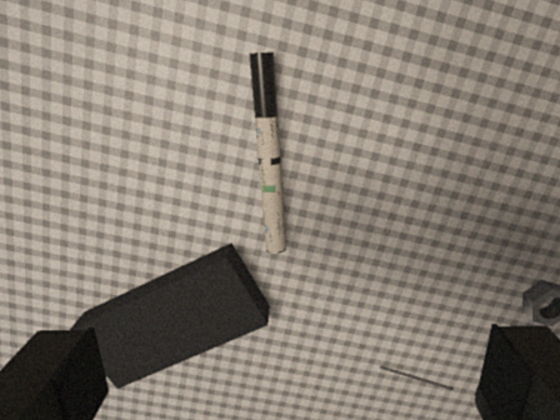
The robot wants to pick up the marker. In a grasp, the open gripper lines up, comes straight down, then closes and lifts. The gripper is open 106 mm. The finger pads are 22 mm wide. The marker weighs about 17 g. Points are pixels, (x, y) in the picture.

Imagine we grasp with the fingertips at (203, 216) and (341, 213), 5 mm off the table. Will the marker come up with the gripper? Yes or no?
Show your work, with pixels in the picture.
Way in: clear.
The fingers overlap it by 11 mm from their tips.
Width at the pads: 15 mm
Once gripped, the pads press on it head-on.
Weight: about 17 g
Center of mass: (269, 159), 43 mm horizontally from the middle of where it's gripped
The pads can hold that.
Answer: Yes
